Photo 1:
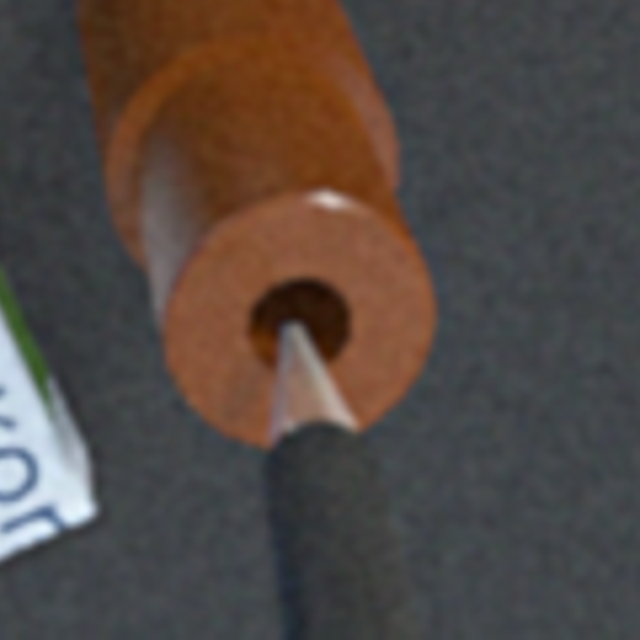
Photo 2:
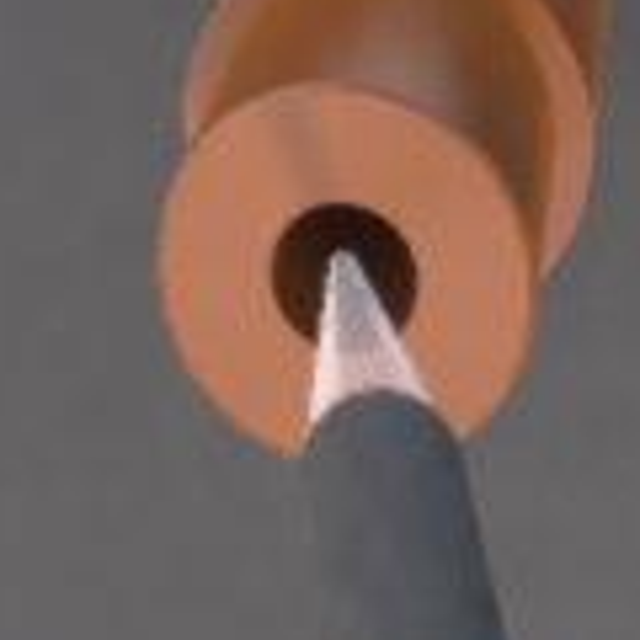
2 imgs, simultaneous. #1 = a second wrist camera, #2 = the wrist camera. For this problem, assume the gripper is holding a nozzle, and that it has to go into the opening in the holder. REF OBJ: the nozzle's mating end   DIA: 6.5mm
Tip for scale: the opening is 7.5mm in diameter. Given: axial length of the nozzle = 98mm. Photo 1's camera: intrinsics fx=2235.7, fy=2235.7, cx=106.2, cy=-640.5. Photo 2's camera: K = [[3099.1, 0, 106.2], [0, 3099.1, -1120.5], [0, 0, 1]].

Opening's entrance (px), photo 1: [299, 326]
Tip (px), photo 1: [291, 333]
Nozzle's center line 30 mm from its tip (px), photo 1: [337, 558]
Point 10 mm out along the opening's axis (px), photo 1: [326, 415]
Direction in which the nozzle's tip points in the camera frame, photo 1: [0.00, 0.02, 1.00]
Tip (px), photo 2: [343, 265]
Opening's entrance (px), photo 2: [344, 278]
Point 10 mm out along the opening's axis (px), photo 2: [319, 364]
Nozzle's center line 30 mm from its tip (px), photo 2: [401, 586]
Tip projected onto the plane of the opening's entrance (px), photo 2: [344, 263]
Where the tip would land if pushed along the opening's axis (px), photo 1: [291, 331]
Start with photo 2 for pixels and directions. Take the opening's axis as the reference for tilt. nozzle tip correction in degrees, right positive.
11
